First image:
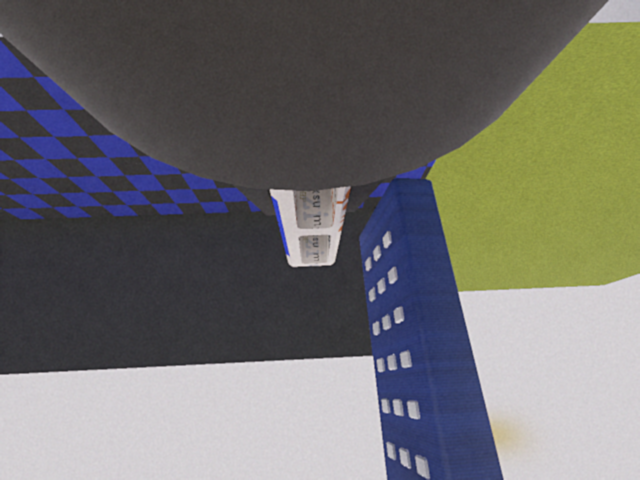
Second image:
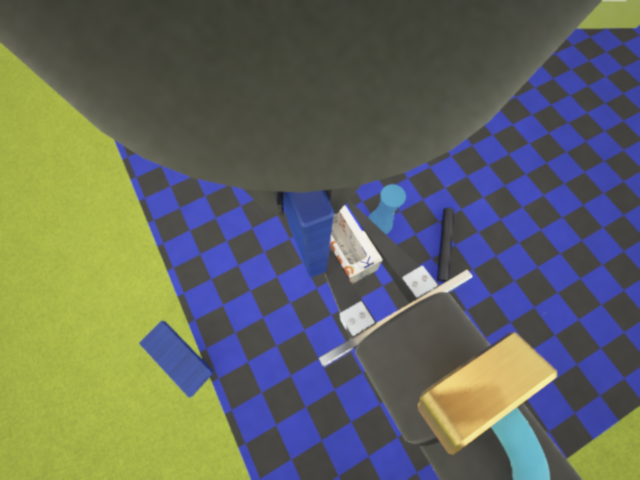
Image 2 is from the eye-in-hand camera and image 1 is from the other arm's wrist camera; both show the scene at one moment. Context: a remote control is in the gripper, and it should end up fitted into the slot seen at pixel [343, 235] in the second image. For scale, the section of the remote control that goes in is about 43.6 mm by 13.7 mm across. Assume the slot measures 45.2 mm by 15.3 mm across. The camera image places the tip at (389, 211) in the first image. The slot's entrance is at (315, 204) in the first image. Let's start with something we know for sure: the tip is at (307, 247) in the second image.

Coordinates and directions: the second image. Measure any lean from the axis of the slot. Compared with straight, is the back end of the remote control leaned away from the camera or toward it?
Toward the camera
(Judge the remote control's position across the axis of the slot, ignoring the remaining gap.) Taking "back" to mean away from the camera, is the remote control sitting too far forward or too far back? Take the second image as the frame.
too far forward
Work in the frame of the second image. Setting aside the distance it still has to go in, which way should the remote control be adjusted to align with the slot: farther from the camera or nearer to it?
Farther
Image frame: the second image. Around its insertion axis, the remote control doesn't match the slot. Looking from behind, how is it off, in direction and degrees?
Clockwise by 7°
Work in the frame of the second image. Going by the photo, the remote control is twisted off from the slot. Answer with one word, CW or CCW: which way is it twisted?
CW
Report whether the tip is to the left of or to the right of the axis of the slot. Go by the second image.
left
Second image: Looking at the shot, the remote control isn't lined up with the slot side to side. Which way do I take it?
Right
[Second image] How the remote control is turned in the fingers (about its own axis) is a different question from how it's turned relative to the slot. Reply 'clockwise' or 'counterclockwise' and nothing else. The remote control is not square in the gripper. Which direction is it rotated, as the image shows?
counterclockwise
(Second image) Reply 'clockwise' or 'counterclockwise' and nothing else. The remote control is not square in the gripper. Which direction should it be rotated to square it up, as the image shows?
clockwise
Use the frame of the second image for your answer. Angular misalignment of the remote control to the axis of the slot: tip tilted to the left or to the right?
left
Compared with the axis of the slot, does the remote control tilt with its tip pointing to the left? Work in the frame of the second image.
yes
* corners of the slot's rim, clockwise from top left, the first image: (290, 169), (341, 168), (332, 228), (297, 229)
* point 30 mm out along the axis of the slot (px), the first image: (319, 285)
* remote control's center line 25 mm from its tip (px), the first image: (400, 274)
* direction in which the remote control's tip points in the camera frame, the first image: [-0.05, -0.90, 0.43]
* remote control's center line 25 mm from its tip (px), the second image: (306, 237)
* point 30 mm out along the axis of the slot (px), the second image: (345, 219)
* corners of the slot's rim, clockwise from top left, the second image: (320, 216), (337, 207), (368, 256), (350, 266)
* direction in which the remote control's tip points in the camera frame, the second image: [-0.01, 0.29, 0.96]
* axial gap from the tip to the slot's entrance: 2 mm
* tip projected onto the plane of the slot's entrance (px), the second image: (307, 248)
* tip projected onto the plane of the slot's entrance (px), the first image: (389, 207)
